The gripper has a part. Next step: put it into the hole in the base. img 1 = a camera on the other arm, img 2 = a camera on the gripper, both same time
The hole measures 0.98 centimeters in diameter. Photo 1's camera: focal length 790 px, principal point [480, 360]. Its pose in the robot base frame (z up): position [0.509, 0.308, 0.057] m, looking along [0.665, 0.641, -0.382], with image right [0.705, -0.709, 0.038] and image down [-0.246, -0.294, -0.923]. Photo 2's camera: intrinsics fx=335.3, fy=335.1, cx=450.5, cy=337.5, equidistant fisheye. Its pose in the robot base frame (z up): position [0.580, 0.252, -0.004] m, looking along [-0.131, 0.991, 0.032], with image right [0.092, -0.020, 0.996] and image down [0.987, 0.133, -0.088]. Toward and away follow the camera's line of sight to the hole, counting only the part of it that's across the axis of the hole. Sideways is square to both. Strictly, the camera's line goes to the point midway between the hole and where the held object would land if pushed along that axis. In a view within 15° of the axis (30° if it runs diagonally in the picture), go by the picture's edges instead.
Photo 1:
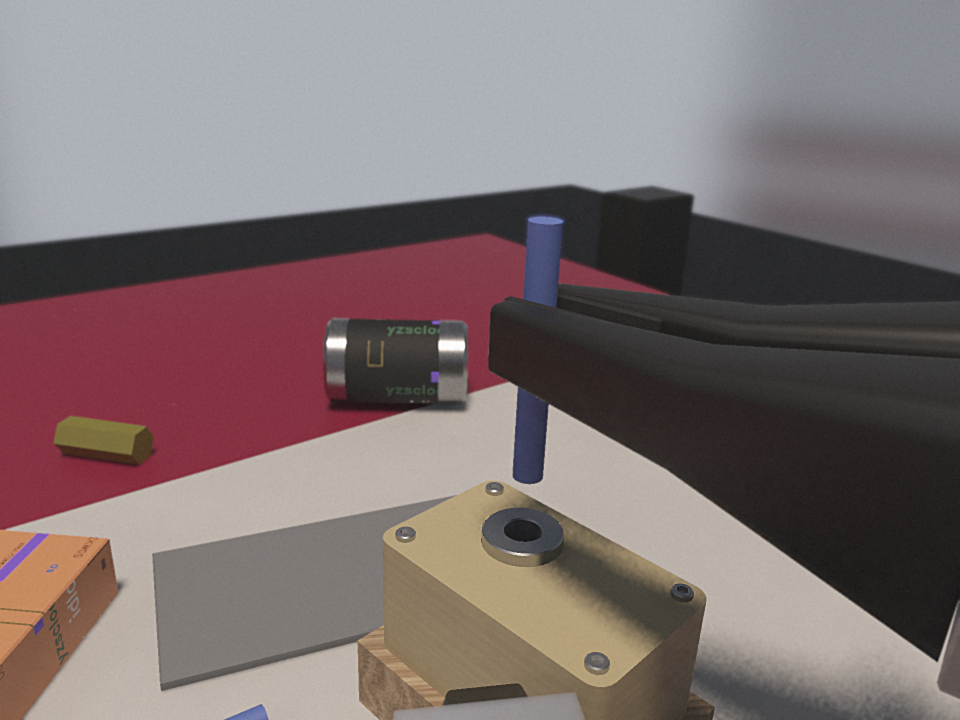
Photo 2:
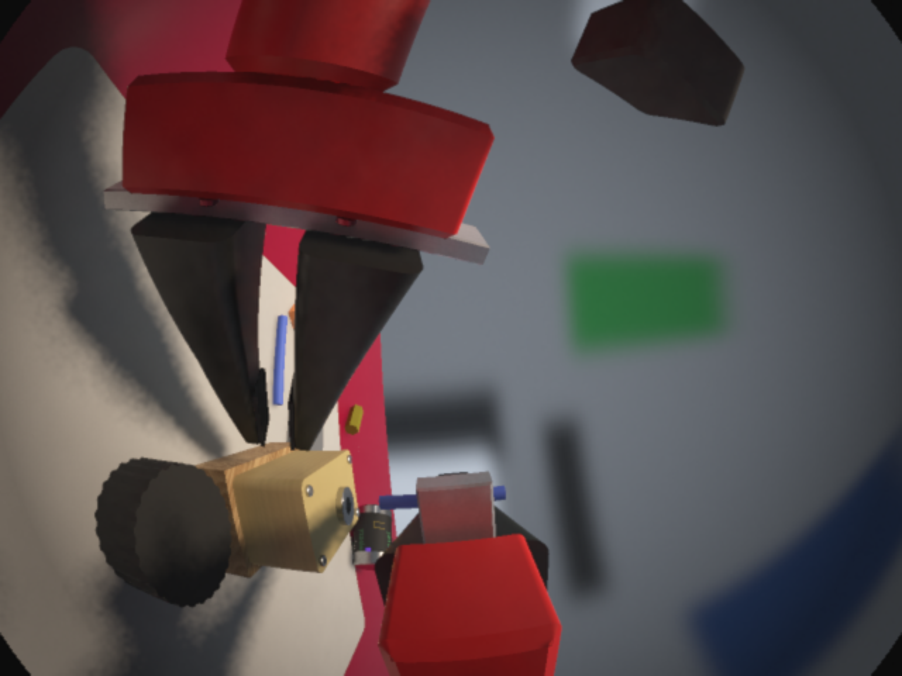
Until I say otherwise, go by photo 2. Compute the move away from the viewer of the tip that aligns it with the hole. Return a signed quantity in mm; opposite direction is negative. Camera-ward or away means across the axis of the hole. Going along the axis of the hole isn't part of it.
3.0
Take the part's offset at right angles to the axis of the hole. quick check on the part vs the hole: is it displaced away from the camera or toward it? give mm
toward the camera, 3.0 mm
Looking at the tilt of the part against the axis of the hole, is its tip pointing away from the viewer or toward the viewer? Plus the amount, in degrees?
0.0 deg
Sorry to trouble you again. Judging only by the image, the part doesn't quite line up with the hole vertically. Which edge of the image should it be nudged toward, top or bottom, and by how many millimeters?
Bottom, 1.5 mm
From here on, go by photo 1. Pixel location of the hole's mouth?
[522, 529]
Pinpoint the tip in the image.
[527, 476]
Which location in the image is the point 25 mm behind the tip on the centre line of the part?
[534, 382]
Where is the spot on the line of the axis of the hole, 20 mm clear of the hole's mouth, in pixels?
[527, 461]
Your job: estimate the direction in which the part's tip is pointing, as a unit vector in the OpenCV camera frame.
[-0.04, 0.92, 0.38]
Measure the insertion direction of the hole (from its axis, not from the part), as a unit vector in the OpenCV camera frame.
[-0.04, 0.92, 0.38]
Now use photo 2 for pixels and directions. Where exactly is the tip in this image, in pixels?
[380, 502]
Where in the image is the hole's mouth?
[348, 505]
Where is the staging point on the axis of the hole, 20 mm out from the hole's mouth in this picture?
[386, 505]
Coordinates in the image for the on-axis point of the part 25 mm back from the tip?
[429, 500]
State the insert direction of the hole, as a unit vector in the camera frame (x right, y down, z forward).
[-1.00, 0.09, -0.03]
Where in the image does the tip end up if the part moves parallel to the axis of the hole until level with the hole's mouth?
[347, 503]
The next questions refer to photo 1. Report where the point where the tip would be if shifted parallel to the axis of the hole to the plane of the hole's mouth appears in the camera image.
[523, 537]
